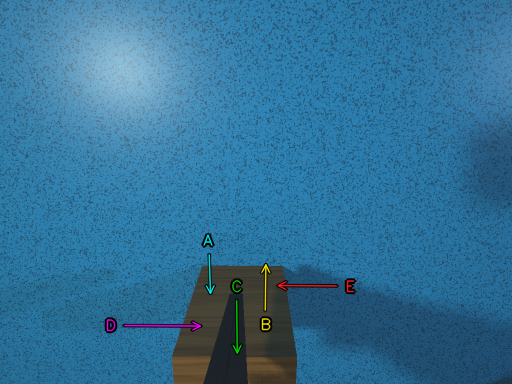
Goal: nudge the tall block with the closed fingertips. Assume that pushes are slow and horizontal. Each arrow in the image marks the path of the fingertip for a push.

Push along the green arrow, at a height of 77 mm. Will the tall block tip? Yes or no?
Yes
